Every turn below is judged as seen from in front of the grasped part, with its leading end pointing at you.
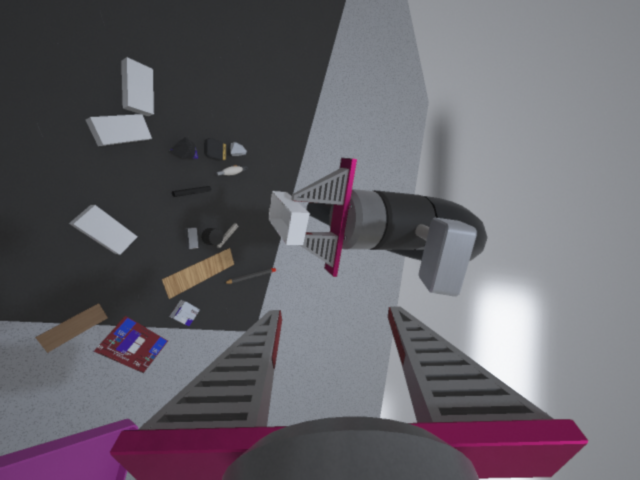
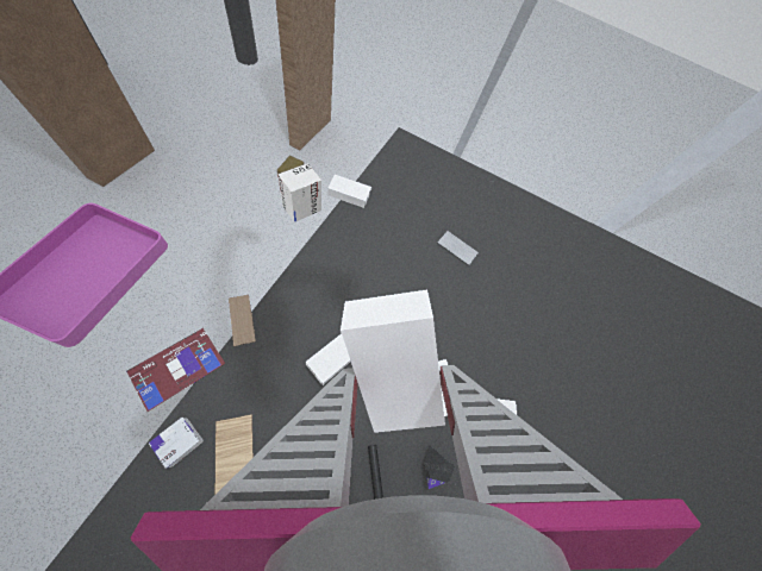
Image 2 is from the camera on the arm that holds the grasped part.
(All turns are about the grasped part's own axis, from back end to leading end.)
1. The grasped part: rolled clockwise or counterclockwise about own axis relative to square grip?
Clockwise
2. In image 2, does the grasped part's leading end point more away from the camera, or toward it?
Away
